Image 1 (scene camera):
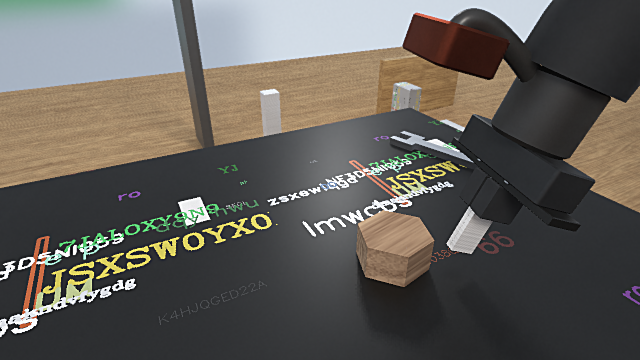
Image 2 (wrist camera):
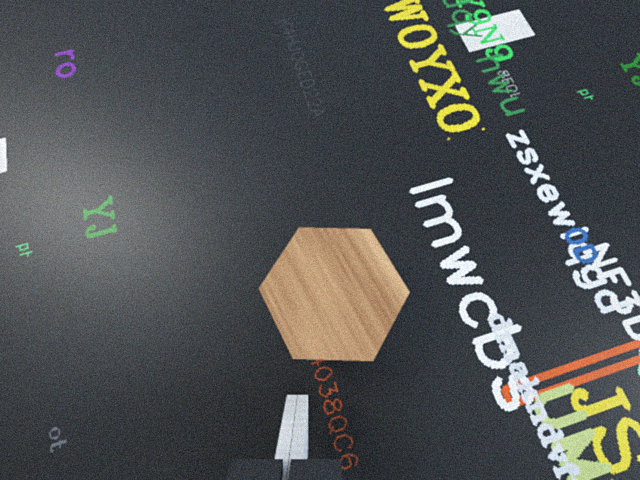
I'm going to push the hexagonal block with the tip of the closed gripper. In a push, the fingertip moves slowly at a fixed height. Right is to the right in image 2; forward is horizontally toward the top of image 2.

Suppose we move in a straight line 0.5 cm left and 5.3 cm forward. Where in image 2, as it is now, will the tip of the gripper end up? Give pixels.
[288, 288]

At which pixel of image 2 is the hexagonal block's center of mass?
[332, 294]

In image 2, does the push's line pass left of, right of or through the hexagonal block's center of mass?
Left of it

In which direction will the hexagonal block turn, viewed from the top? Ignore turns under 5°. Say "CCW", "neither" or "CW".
CW

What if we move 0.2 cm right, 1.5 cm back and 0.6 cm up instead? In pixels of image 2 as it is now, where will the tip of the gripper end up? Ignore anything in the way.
[300, 465]
